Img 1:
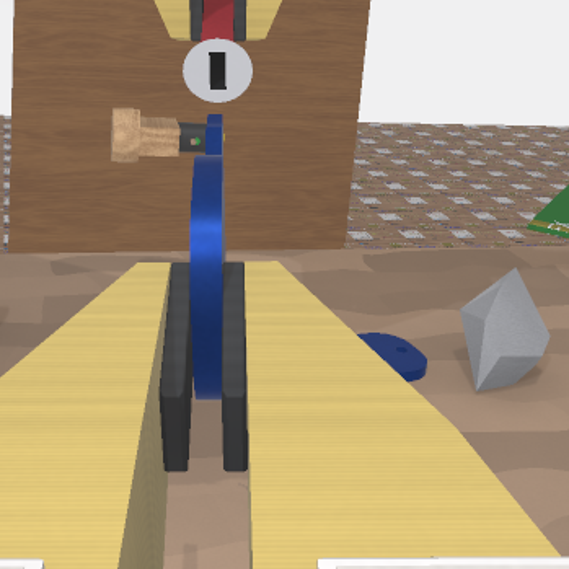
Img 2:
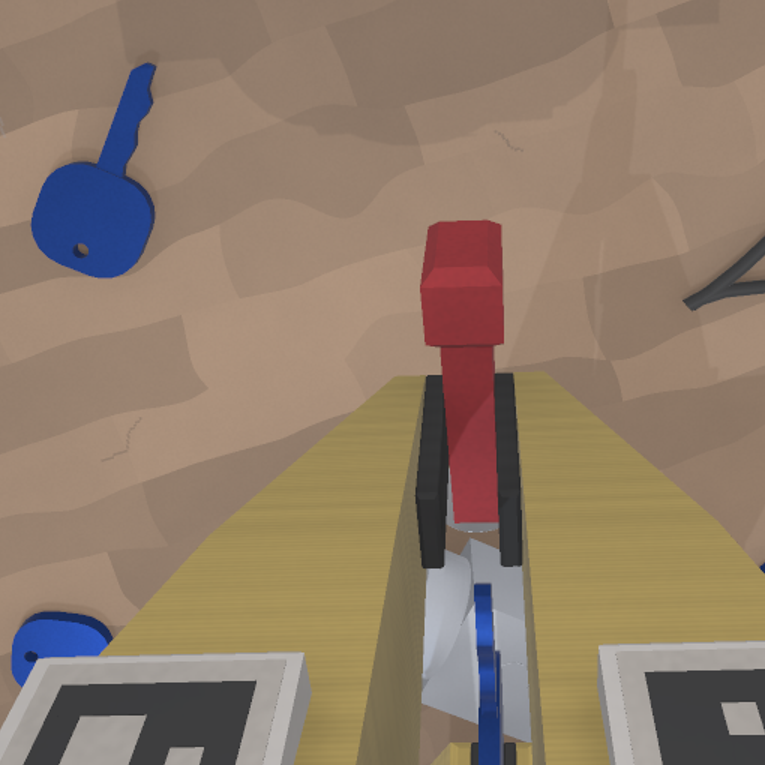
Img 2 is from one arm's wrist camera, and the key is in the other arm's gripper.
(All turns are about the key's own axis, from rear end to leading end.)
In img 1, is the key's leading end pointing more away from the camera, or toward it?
away

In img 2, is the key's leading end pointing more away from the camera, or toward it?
toward
